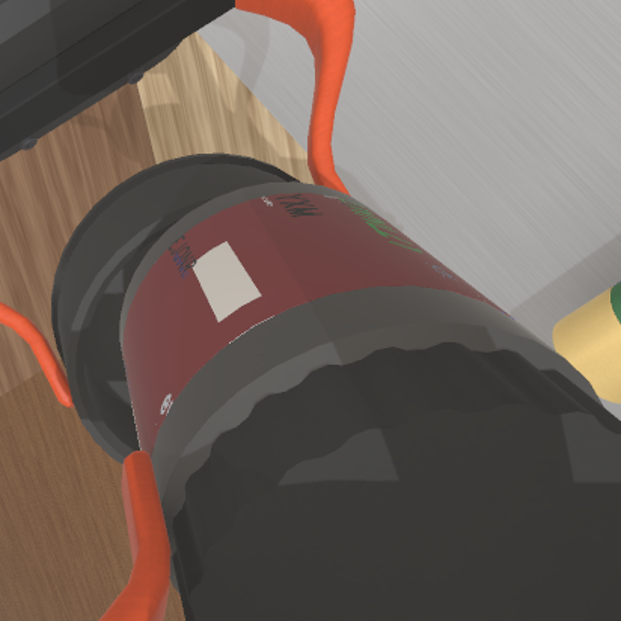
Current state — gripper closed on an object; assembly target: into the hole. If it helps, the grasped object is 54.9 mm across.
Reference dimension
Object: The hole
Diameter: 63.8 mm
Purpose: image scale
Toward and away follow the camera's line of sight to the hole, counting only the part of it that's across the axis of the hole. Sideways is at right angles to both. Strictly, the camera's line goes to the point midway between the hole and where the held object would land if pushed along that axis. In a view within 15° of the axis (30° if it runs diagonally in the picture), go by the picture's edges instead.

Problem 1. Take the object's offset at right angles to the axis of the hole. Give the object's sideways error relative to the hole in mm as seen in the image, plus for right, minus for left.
+9 mm
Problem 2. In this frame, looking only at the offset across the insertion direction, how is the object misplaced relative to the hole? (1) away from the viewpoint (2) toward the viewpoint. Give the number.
2
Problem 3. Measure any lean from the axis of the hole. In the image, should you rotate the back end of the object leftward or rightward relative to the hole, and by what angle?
Rightward, 3.9°
